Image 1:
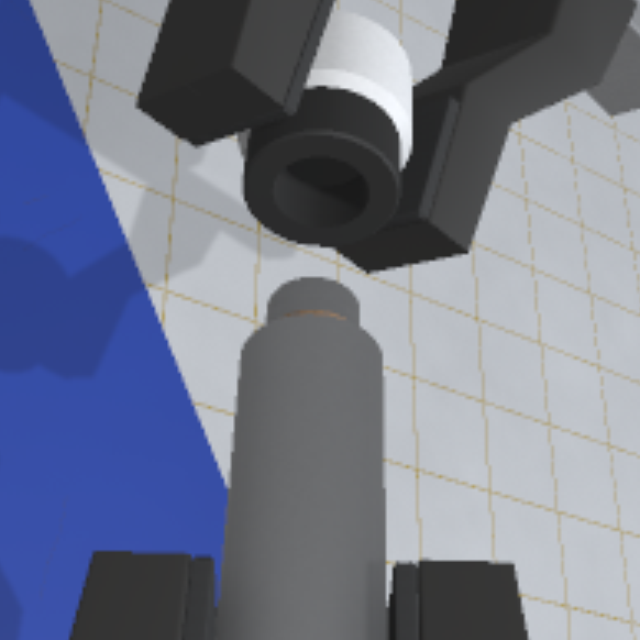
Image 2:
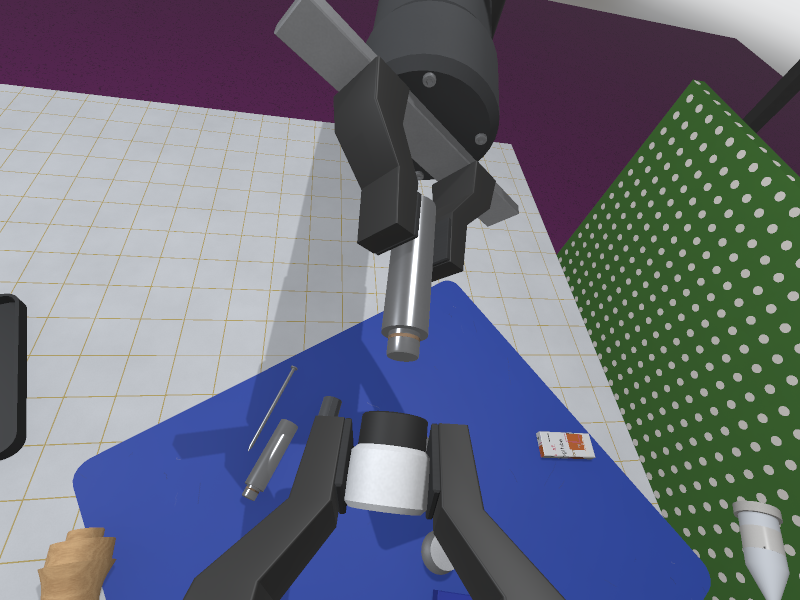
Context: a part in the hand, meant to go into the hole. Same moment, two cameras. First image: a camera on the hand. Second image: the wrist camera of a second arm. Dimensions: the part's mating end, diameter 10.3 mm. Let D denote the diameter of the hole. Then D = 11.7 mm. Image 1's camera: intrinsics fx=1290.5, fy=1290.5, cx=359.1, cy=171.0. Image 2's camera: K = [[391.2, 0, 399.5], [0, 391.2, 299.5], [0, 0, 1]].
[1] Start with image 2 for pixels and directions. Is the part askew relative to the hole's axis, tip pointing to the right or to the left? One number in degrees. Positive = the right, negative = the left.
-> 1.3

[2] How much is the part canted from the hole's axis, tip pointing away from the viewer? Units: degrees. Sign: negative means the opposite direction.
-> 0.4

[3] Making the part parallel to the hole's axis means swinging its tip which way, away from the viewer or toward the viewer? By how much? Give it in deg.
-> toward, 0.4 degrees

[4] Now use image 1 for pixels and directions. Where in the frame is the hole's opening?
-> (321, 193)

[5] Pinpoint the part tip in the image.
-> (313, 306)

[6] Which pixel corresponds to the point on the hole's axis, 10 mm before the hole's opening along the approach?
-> (317, 252)

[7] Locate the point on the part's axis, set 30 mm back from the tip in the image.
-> (304, 550)

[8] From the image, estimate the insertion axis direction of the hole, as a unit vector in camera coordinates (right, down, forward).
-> [0.02, -0.67, 0.74]

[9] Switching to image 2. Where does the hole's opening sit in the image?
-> (395, 417)

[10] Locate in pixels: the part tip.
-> (402, 357)

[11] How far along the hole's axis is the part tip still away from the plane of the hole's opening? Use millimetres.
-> 18 mm

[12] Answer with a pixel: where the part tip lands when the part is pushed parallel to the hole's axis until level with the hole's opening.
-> (395, 417)

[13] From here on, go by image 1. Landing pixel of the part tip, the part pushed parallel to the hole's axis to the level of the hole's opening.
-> (321, 192)
